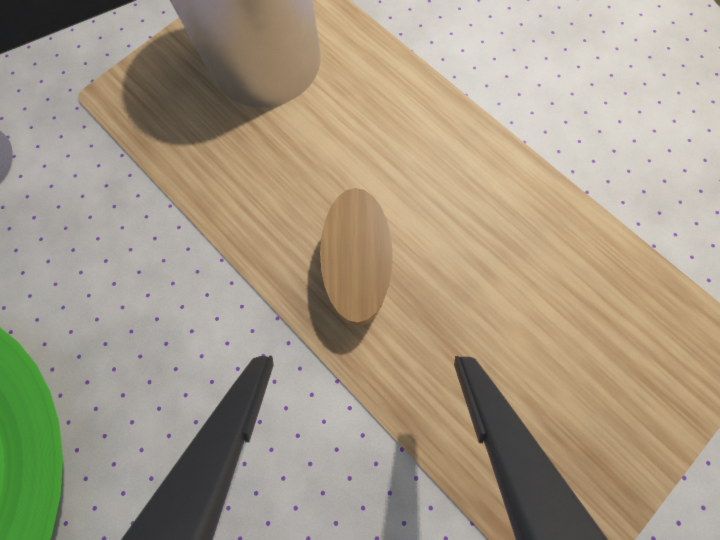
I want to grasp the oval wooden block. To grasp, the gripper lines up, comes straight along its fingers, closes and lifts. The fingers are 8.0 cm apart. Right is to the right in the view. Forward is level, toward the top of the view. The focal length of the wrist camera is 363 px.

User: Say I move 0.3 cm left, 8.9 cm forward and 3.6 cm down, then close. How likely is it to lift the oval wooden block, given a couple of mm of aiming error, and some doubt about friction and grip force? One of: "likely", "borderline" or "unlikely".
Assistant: borderline

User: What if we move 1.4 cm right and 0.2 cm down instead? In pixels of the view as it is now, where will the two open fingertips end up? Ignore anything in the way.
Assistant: (305, 359) and (483, 360)

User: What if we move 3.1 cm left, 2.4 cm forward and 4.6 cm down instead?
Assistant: (242, 316) and (379, 316)
